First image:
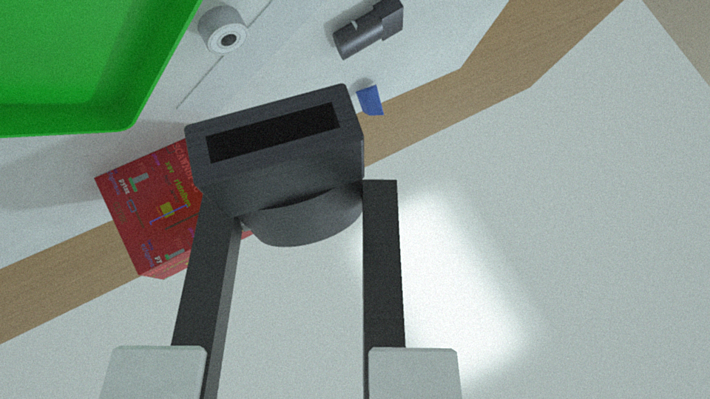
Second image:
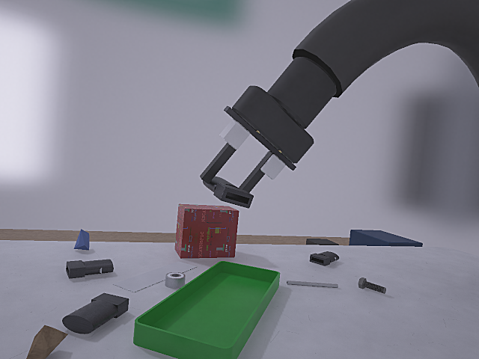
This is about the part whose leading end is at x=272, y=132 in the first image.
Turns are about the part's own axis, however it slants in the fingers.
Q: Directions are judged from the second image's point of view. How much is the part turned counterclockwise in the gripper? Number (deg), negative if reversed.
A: 17.4

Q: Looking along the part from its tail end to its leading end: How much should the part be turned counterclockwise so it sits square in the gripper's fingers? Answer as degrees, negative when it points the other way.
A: 17.4

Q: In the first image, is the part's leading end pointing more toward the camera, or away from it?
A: Toward

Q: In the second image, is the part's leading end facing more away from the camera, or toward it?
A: Toward
